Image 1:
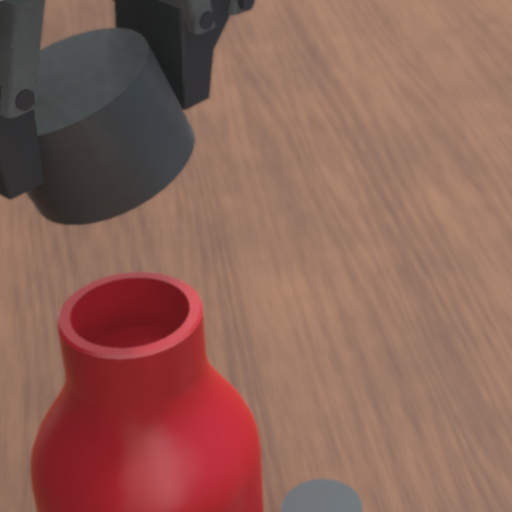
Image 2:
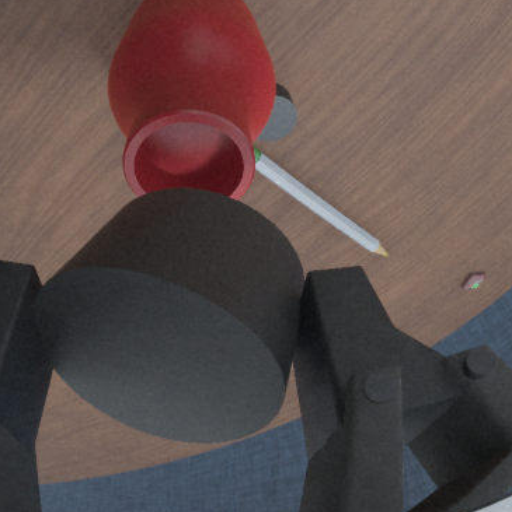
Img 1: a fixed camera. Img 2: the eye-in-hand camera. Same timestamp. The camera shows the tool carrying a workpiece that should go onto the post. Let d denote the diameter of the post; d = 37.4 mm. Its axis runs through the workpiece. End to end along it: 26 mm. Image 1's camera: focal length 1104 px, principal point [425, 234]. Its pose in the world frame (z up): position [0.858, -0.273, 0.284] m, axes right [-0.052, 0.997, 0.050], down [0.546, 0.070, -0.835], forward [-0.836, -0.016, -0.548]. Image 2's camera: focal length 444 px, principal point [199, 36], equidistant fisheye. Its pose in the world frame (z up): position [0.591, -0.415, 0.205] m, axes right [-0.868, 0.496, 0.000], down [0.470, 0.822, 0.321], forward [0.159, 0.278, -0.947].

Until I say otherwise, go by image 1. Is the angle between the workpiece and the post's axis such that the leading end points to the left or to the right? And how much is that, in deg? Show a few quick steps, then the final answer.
Leading end at [115, 167]
20 mm back along its center line: [76, 102]
If it were straight, that would be at [106, 93]
The difference has a component of 30.9 px to the left
At about 4.43 px/mm, that's 30.9 / 4.43 = 7.0 mm
Its tail end leans asin(7.0 / 20) = 20° that way, so its leading end points to the right
So: 20 degrees right

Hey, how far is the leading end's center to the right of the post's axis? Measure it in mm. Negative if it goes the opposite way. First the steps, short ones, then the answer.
Leading end at [115, 167], post at [130, 311]
Gap along the axis ≈ 41.7 mm
Pushed straight on, it lands at [131, 302]
Its miss has a component of 2.3 px to the right
Scale that way ≈ 3.91 px/mm
Offset = 2.3 / 3.91 = 0.6 mm
So: 0.6

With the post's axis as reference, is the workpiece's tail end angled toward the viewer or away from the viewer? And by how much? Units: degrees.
3 degrees toward

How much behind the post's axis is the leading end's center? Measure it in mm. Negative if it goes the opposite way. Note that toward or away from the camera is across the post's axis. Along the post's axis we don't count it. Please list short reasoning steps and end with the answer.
Image 1: leading end at [115, 167], post at [130, 311]
Image 2: leading end at [198, 278], post at [188, 169]
Let g be the gap along the axis, d the offset away from image 1's camera, and s the offset to the right in image 1
s ≈ 0.6 mm
In image 1 it looks 35.6 mm out along the axis: 0.8 g + 0.6 d = 35.6
In image 2 it looks 22.5 mm out along the axis: 0.59 g - 0.63 d + 0.5 s = 22.5
Solving: g = 41.7 mm, d = 3.8 mm
So: 3.8
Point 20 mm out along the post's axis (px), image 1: [122, 248]
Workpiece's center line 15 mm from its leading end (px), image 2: [172, 326]
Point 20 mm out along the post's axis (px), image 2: [187, 217]
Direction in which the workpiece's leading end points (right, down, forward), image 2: [0.30, -0.12, 0.95]
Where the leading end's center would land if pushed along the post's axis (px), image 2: [198, 162]

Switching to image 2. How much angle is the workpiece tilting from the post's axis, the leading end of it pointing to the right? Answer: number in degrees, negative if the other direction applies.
17
